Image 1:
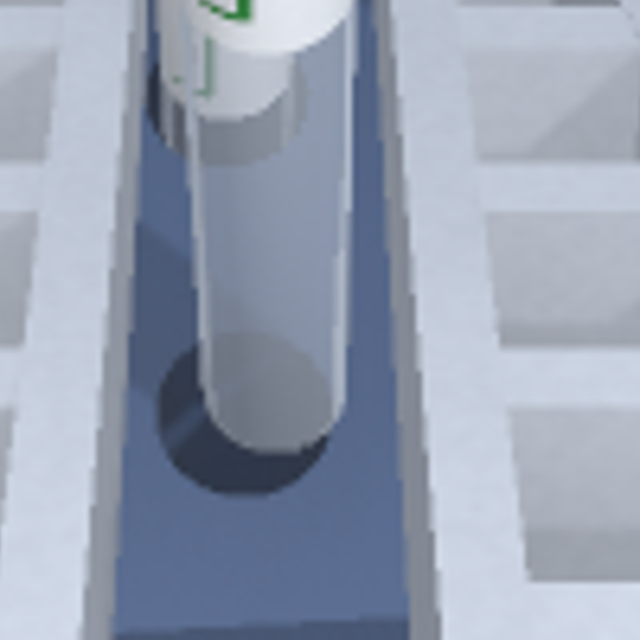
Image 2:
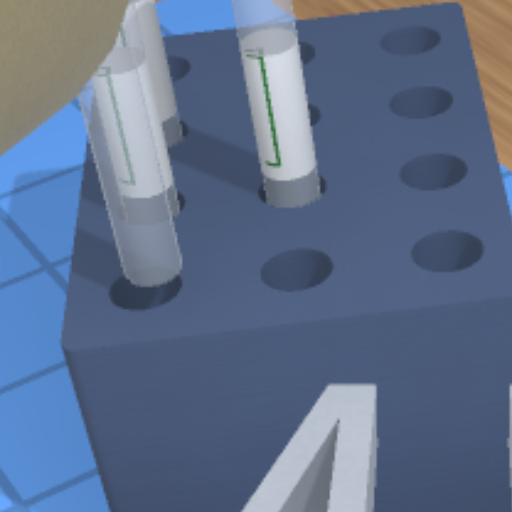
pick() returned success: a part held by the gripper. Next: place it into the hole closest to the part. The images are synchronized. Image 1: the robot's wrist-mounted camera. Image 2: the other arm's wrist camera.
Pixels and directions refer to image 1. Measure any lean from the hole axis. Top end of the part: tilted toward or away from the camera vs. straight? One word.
away
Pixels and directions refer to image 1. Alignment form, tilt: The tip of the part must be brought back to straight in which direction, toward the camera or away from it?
The tip must be brought back 2° away from the camera.
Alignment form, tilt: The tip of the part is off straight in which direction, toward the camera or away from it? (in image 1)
The tip is off straight by 2° toward the camera.
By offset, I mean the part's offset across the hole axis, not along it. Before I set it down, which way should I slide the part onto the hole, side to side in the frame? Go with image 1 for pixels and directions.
Left
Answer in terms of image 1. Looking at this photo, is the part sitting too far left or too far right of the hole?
It's sitting too far right.
